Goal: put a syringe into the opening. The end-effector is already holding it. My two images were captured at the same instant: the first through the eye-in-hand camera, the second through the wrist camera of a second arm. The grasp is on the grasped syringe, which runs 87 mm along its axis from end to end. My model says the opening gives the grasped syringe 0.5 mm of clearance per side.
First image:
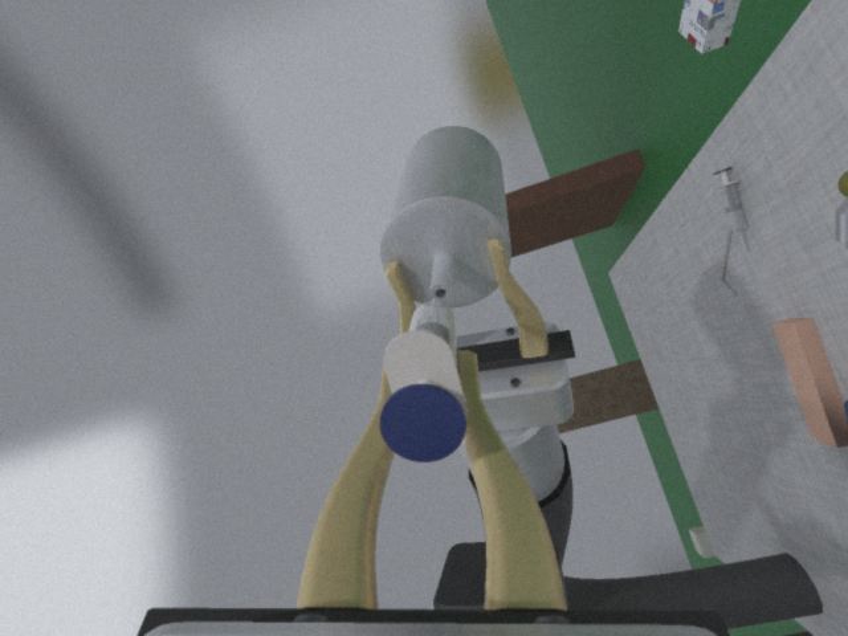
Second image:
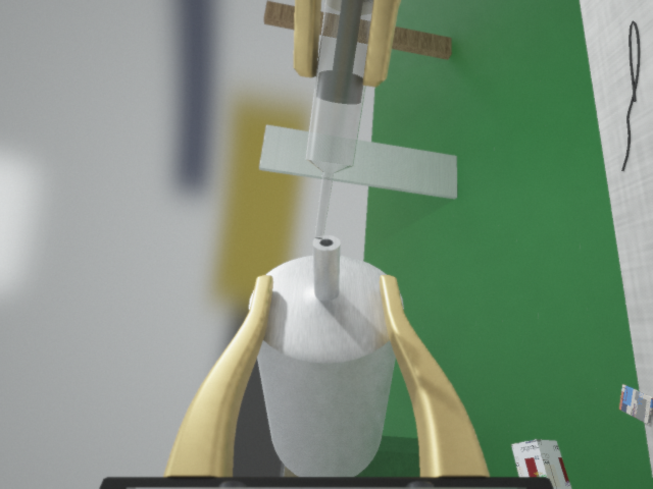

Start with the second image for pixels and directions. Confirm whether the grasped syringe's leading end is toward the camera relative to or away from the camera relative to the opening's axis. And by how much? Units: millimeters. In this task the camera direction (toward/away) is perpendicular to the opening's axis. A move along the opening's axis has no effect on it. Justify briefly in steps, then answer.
The second image: leading end at x=319, y=238, opening at x=326, y=242
The first image: leading end at x=435, y=301, opening at x=441, y=293
Let g be the gap along the axis, d the offset away from the second image's camera, and s the offset to the right in the second image
s ≈ -2.4 mm
In the second image it looks 1.4 mm out along the axis: 0.83 g + 0.56 d + 0.01 s = 1.4
In the first image it looks 3.3 mm out along the axis: 0.61 g - 0.73 d - 0.29 s = 3.3
Solving: g = 2.6 mm, d = -1.4 mm
Answer: Toward, 1.4 mm

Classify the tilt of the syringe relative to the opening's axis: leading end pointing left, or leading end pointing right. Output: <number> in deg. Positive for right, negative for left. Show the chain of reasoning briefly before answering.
Leading end at x=319, y=238
50 mm back along its center line: x=342, y=70
If it were straight, that would be at x=316, y=63
The difference has a component of 27.6 px right
At about 3.79 px/mm, that's 27.6 / 3.79 = 7.3 mm
Its tail end leans asin(7.3 / 50) = 8° that way, so its leading end points left
Answer: -8

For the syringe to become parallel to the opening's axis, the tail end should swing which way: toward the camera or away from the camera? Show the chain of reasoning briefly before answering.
If it were straight, the syringe would be seen about 57° from end-on
It's seen about 77° from end-on
Its tail end leans 77 - 57 = 20° away from the camera, so its leading end points toward the camera
Answer: Toward
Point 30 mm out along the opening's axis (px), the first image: x=435, y=348
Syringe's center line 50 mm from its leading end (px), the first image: x=430, y=353
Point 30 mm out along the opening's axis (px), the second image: x=326, y=153
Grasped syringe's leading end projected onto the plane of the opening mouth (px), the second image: x=319, y=245
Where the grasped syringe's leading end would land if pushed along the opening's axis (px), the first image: x=436, y=297

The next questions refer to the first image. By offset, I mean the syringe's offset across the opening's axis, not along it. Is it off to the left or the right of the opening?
left

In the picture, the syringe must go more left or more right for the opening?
More right
